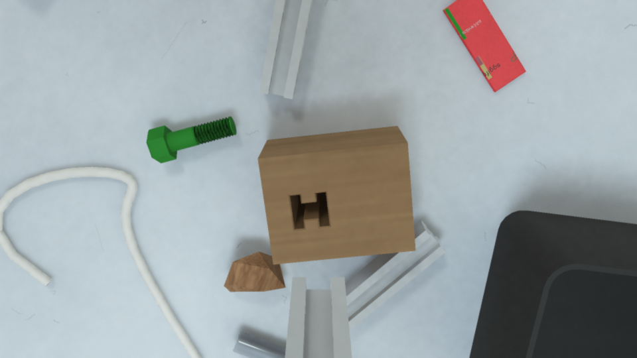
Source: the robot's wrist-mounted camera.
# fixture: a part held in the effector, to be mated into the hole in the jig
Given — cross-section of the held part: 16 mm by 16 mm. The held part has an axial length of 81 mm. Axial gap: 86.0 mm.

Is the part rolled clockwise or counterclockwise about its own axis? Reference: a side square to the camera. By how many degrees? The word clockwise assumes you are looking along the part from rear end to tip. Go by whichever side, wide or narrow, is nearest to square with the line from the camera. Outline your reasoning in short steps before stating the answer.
Across its tip, its midline runs from (292, 300) to (344, 300)
Square to the camera, that would run from (292, 300) to (344, 300)
So it's rolled about 0°
Answer: 0°
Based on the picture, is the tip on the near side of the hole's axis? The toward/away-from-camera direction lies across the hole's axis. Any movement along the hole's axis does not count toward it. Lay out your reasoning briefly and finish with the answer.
Tip at (318, 300), hole at (309, 211)
Gap along the axis ≈ 86.0 mm
Pushed straight in, it lands at (322, 210)
Its miss has a component of 1.9 px to the near side
Scale that way ≈ 2.07 px/mm
Offset = 1.9 / 2.07 = 0.9 mm
Answer: yes
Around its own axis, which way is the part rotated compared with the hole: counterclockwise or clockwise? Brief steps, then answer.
Across its tip, its midline runs from (292, 300) to (344, 300)
Matched to the hole, that would run from (293, 302) to (344, 297)
So it's rolled about 7° clockwise
Answer: clockwise
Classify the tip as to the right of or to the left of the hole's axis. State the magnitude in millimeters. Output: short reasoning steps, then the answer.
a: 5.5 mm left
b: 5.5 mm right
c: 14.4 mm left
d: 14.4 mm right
Tip at (318, 300), hole at (309, 211)
Gap along the axis ≈ 86.0 mm
Pushed straight in, it lands at (322, 210)
Its miss has a component of 12.1 px right
Scale that way ≈ 2.19 px/mm
Offset = 12.1 / 2.19 = 5.5 mm
Answer: b
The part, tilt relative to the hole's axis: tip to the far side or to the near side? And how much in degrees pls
1° to the near side
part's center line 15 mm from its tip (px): (318, 326)
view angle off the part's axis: 29°
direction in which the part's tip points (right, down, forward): [0.00, -0.30, 0.95]
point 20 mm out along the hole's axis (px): (308, 226)
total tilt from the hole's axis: 2°
